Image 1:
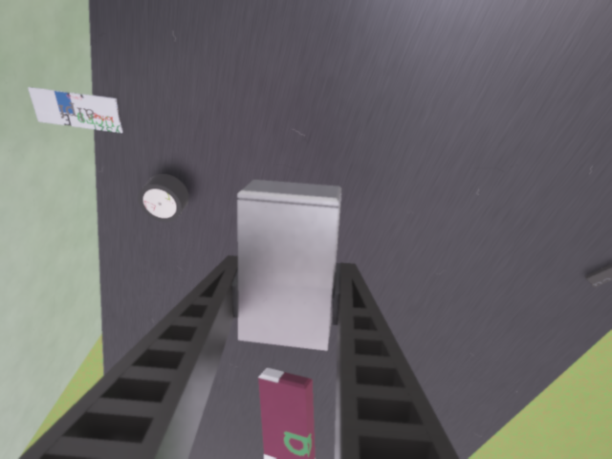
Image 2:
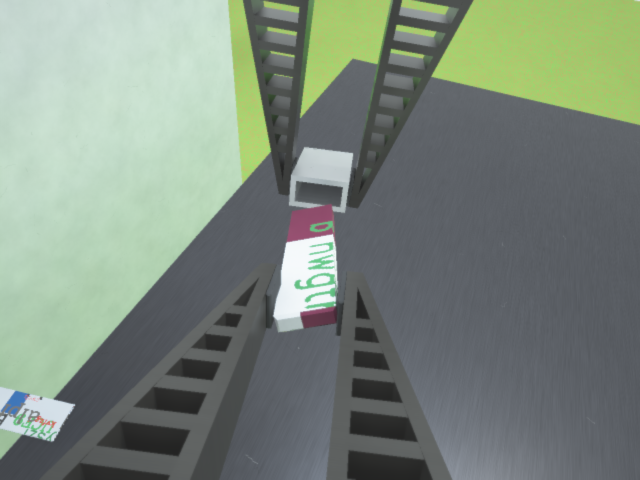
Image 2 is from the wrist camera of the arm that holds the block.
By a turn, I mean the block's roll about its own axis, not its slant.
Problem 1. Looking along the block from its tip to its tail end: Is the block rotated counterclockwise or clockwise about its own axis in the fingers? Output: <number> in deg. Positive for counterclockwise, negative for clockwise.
-14

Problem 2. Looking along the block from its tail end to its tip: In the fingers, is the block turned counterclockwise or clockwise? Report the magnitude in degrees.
14 deg counterclockwise

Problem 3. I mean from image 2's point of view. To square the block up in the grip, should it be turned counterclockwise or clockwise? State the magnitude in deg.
14 deg clockwise

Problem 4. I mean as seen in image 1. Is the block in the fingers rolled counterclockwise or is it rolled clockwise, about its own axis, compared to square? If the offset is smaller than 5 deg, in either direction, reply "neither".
Clockwise
